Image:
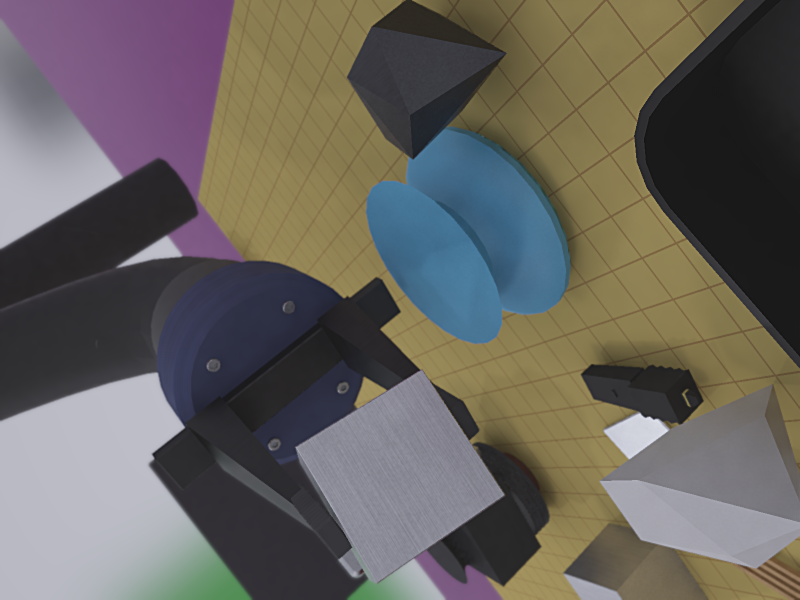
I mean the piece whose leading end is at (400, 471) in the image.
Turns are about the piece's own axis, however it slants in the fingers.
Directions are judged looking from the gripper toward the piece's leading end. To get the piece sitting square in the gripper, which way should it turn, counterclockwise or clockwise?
clockwise

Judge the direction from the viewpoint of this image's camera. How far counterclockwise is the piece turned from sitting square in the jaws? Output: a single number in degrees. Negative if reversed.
-9

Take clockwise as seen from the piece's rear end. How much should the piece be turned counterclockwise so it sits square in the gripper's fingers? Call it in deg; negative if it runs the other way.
-9
